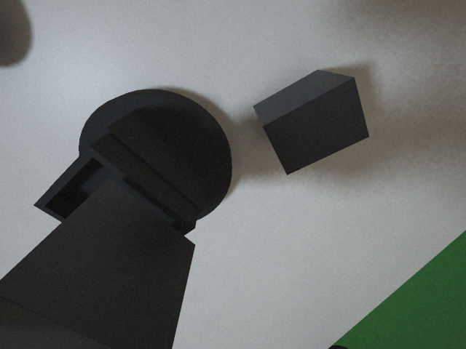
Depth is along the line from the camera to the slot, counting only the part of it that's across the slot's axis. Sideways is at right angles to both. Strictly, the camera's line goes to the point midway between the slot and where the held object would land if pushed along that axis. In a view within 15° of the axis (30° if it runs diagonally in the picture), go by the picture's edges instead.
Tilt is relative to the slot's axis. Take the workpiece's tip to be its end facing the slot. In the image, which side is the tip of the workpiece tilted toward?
Right

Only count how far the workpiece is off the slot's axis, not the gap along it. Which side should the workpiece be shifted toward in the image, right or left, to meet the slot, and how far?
Left, 9.7 mm

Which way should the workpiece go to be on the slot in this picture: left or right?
left

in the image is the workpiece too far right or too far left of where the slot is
too far right

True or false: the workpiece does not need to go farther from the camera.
False

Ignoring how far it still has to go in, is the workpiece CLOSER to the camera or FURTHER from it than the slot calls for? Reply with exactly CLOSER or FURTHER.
CLOSER
